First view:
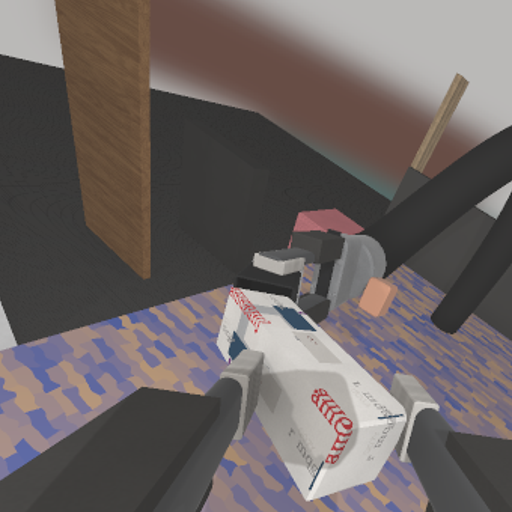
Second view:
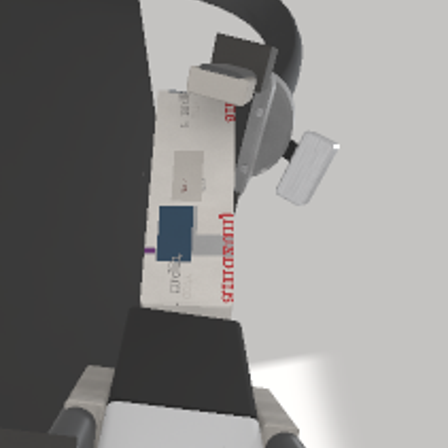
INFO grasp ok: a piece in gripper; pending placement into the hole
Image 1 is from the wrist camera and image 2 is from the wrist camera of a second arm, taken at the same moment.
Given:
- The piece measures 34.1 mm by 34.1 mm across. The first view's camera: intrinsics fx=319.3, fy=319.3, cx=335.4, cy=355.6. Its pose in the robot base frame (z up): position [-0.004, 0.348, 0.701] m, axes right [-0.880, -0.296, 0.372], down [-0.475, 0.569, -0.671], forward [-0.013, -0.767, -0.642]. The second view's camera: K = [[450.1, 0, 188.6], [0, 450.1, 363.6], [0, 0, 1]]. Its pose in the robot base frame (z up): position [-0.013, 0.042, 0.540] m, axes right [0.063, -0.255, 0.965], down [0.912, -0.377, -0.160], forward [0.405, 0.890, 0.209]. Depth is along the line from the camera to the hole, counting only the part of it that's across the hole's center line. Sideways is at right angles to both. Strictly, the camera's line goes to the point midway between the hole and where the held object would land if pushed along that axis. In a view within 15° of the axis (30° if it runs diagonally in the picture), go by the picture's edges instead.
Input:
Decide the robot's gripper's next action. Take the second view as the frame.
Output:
Swing the piece's tail end 34° away from the camera, pivoting on its tip. Roll it 10° counterclockwise, as seen from its tail end. Move the piece 3 mm left and 1 mm toward the camera. Then slide it straight in.
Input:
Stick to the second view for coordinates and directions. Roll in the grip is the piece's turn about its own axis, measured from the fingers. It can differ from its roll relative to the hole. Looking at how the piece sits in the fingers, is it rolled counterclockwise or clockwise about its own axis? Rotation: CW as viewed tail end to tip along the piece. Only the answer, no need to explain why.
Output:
Clockwise
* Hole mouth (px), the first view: x=261, y=309
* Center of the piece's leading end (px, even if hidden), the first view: x=252, y=318
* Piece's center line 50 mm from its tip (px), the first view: x=290, y=367
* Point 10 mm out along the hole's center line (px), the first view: x=258, y=314
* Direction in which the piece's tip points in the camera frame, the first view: [-0.54, -0.54, 0.65]
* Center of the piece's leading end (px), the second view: x=187, y=324
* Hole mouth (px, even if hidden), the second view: x=177, y=360
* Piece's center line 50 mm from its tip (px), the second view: x=192, y=220
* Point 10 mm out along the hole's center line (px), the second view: x=178, y=344
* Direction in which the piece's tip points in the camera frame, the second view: [-0.04, 0.94, -0.34]
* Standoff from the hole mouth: 26 mm
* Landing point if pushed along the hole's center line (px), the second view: x=187, y=363
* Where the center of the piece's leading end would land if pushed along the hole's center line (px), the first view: x=261, y=304
